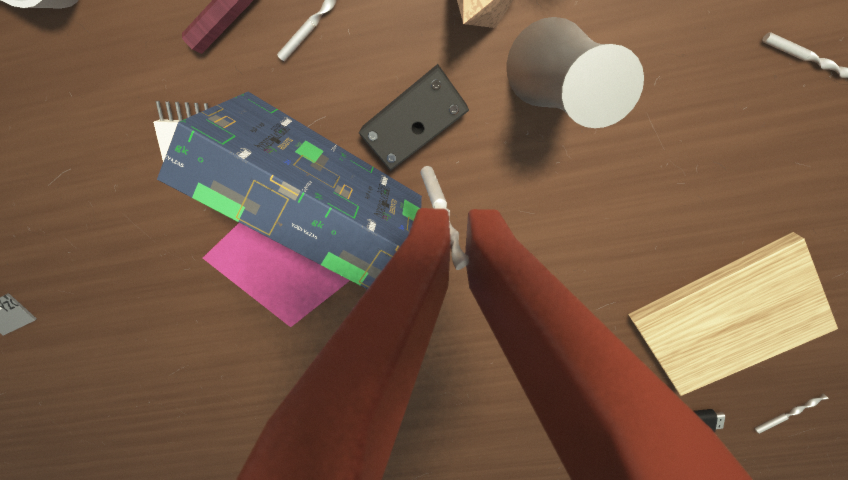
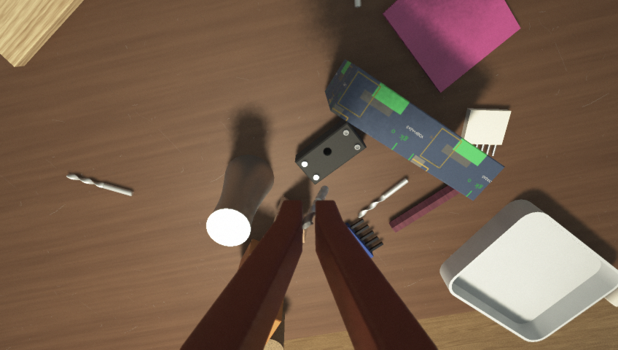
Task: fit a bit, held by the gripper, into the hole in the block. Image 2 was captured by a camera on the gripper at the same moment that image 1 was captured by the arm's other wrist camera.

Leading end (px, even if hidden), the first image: (426, 171)
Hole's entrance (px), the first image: (417, 128)
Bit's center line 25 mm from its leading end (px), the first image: (440, 207)
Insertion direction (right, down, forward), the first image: [0.01, -0.47, 0.88]
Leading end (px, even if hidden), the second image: (324, 189)
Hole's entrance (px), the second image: (327, 151)
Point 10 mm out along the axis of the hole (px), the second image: (328, 155)
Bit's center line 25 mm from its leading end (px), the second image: (317, 203)
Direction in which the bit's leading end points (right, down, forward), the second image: [0.19, -0.24, 0.95]
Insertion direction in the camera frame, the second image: [0.00, -0.40, 0.92]
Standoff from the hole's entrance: 66.6 mm
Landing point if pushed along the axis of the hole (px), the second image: (320, 151)
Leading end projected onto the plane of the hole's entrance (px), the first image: (427, 128)
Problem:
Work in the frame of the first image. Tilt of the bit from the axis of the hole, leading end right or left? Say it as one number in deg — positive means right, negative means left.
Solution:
-11.0
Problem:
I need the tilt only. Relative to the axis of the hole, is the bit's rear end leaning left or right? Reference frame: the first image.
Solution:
Right
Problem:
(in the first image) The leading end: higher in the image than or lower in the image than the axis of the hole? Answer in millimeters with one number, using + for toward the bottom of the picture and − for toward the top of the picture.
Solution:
0.0
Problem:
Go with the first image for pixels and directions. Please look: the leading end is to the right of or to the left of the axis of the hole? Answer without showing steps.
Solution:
Right
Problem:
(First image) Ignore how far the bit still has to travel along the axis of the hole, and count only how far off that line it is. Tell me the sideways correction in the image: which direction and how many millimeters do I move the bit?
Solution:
Left, 5.1 mm
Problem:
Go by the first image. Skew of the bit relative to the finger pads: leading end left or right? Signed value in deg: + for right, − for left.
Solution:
-11.2
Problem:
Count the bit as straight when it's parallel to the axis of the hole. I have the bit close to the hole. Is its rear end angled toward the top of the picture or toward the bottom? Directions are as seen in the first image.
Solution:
Bottom
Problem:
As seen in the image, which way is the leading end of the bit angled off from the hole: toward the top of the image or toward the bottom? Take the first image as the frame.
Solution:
top
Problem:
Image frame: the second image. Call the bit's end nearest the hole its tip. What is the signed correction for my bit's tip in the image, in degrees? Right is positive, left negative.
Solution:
-9.7°
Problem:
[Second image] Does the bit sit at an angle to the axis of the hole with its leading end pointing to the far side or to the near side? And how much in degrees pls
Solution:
10.8° to the far side
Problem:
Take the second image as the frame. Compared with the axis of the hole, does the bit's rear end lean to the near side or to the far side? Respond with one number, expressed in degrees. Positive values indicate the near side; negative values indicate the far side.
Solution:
10.8
